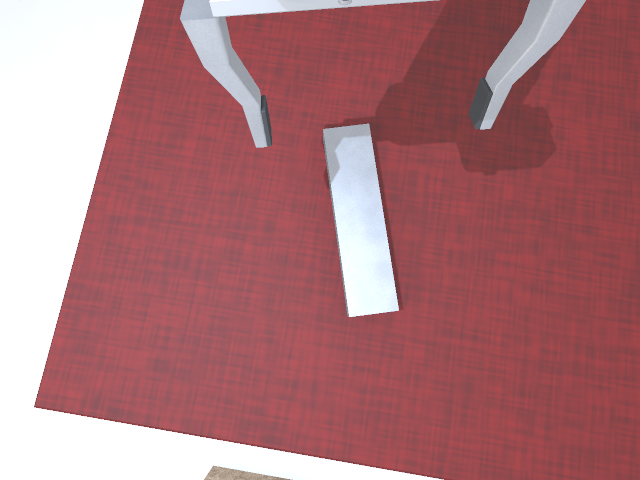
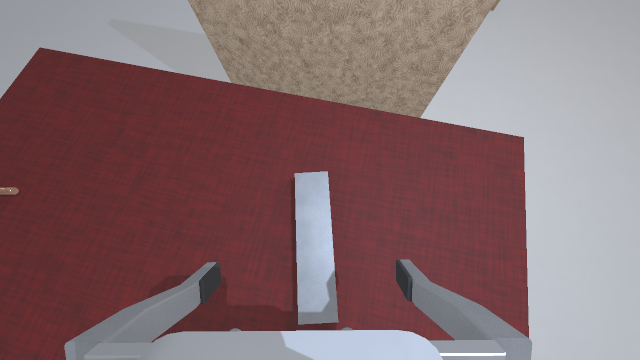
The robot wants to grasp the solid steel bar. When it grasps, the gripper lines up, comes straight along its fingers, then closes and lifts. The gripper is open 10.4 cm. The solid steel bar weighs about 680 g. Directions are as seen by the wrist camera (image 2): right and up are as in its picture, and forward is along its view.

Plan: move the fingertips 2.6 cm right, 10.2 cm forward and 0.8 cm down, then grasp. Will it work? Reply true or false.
true

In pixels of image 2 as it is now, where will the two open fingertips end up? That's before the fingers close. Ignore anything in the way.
[287, 242] and [389, 240]

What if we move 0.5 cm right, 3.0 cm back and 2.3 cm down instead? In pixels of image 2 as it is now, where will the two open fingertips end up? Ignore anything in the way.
[206, 344] and [427, 342]

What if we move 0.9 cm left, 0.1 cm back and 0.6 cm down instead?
[205, 283] and [381, 281]
